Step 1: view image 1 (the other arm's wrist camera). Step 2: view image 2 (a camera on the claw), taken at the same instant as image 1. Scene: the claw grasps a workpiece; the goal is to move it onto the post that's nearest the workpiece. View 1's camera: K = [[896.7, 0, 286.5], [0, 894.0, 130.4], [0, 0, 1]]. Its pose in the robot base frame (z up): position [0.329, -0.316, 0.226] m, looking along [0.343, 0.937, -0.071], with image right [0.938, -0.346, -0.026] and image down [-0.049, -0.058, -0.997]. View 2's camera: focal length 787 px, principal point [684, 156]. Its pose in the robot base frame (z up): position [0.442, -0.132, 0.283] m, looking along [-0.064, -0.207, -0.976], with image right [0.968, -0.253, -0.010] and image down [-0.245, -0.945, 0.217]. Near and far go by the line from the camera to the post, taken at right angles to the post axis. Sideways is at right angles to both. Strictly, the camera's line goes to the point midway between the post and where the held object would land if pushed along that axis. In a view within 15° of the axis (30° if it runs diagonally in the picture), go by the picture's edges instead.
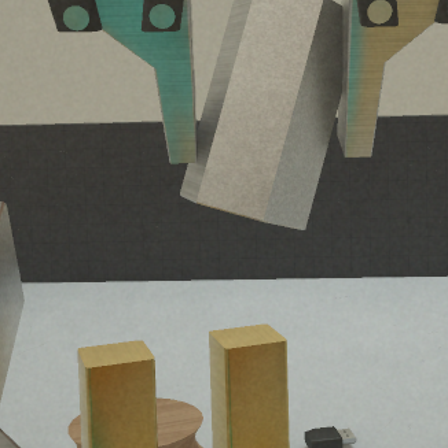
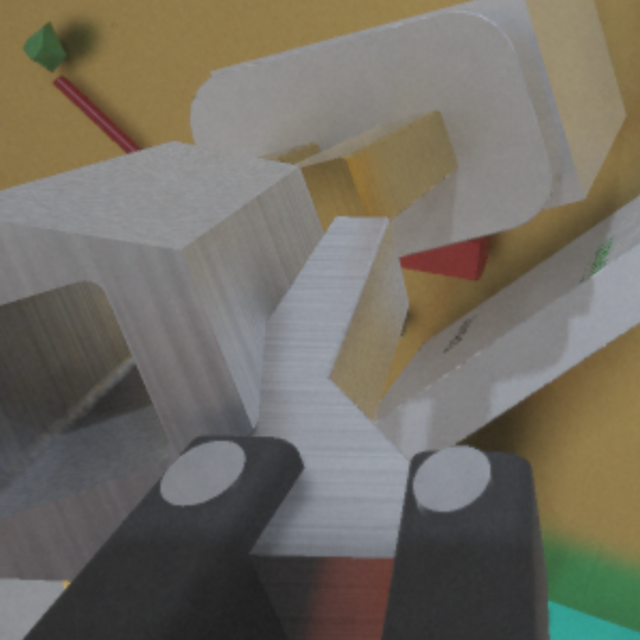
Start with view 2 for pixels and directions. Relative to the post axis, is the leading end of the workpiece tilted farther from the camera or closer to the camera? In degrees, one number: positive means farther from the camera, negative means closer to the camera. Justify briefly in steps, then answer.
If it were straight, the workpiece would be seen about 36° from end-on
It's seen about 19° from end-on
Its tail end leans 36 - 19 = 17° closer to the camera, so its leading end points farther from the camera
=> 17
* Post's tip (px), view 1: [247, 335]
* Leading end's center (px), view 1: [241, 213]
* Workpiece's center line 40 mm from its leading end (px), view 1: [294, 20]
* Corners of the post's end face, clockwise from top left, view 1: [207, 331], [267, 323], [288, 340], [225, 349]
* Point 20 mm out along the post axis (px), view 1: [244, 236]
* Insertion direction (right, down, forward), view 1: [0.03, 1.00, 0.07]
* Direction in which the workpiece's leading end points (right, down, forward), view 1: [-0.26, 0.96, -0.06]
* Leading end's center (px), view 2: [217, 249]
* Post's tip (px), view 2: [318, 207]
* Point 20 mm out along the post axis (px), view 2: [242, 253]
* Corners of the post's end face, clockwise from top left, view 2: [262, 177], [344, 156], [374, 237], [293, 257]
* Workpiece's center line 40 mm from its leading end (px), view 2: [53, 382]
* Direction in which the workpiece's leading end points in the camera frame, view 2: [-0.29, -0.11, 0.95]
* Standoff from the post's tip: 24.3 mm
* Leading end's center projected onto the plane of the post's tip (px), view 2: [315, 193]
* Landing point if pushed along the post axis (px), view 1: [244, 332]
